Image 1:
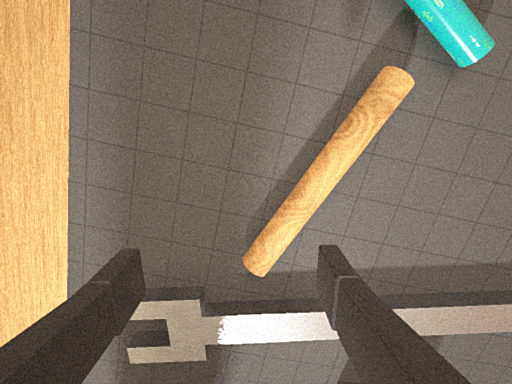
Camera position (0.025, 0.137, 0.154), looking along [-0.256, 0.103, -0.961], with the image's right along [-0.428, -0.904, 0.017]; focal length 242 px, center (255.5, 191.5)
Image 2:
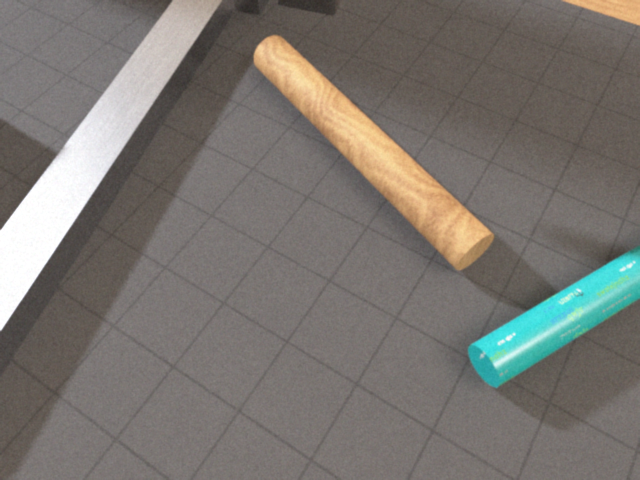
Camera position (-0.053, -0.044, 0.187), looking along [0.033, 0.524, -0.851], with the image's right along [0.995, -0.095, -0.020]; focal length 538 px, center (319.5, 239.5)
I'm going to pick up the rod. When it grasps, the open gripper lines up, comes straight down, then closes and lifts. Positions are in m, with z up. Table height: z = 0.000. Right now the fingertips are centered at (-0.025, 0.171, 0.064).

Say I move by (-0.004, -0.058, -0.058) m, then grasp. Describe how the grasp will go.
It's held firmly, and lifts cleanly.

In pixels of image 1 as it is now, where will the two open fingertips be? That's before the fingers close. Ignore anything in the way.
(264, 186) and (379, 184)

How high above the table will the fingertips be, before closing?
0.005 m
